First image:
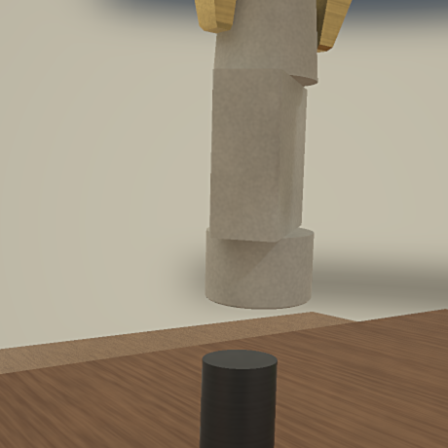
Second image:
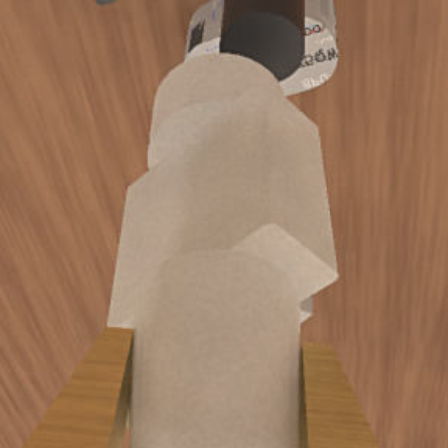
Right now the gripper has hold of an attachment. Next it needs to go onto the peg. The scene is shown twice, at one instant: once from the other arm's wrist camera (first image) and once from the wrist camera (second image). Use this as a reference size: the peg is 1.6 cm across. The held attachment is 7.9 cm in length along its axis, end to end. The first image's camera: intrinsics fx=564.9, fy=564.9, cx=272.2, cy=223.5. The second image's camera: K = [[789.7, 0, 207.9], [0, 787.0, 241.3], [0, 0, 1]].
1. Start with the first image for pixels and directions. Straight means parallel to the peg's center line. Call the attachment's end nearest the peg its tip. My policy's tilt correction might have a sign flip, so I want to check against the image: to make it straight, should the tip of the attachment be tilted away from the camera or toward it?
The tip should be tilted toward the camera.

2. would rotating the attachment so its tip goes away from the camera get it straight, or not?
no

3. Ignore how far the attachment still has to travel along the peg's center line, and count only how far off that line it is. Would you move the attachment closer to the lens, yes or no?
Yes

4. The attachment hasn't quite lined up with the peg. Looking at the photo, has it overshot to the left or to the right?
It has overshot to the right.
